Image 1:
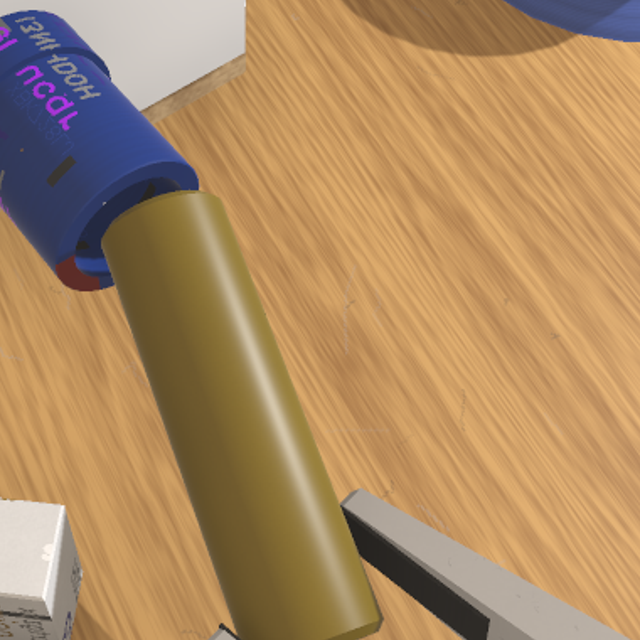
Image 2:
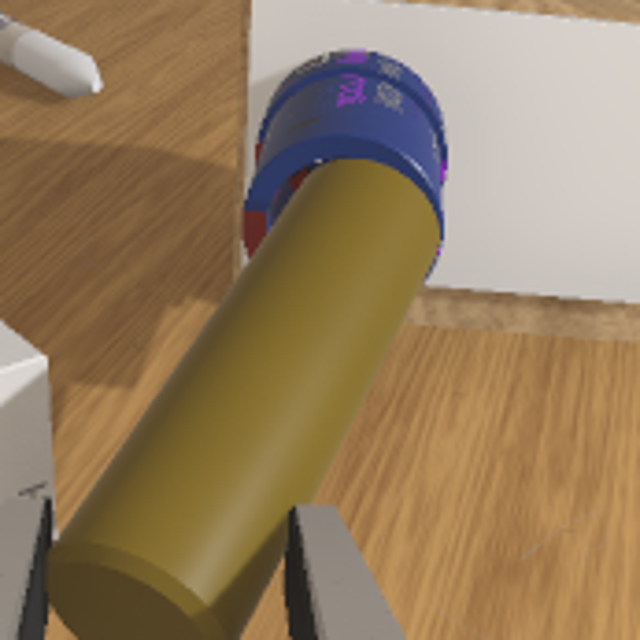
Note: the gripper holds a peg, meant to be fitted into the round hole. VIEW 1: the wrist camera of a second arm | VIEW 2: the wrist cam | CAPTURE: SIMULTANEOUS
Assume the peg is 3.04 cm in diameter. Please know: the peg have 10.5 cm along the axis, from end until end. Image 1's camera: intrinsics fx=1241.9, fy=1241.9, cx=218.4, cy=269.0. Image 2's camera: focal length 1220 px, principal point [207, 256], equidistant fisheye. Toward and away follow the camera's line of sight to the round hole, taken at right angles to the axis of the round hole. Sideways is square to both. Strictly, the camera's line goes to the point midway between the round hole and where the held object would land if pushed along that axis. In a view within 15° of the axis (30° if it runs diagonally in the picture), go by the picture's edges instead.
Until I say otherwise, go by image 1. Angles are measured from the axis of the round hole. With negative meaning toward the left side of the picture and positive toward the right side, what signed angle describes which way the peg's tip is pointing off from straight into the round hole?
+19.9°
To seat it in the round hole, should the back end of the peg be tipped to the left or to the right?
right
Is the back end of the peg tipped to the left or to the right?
left
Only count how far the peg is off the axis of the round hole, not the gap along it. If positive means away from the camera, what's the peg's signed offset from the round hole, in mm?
-3 mm
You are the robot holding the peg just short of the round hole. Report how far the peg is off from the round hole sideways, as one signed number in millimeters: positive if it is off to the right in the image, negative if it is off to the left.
+7 mm
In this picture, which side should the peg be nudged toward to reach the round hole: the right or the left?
It should be nudged toward the left.
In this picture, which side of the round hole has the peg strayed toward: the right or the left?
It has strayed toward the right.
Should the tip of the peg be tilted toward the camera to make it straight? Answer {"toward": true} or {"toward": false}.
{"toward": false}
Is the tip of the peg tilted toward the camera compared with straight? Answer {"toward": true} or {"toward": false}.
{"toward": true}
